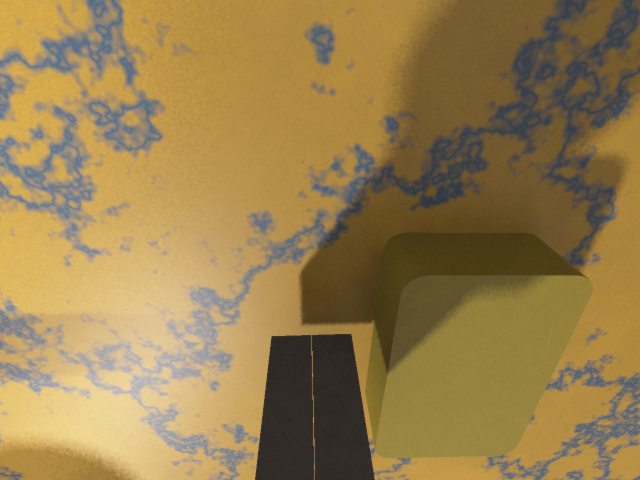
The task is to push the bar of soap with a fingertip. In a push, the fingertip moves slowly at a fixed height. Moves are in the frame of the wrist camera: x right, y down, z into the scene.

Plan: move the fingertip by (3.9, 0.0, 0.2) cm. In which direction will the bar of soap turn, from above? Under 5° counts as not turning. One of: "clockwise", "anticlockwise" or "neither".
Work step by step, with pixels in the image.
The push goes from (312, 357) to (425, 356).
In the image, it goes mostly right.
The center of mass is at (454, 353).
The push's line passes through the center of mass.
Pushing right, through the center of mass, slides it with almost no turn.
Answer: neither

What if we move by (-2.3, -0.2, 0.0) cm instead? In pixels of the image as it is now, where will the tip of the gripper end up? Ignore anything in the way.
(245, 350)

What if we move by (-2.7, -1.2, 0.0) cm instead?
(233, 321)

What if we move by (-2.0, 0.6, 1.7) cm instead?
(260, 357)

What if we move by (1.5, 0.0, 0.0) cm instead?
(356, 357)
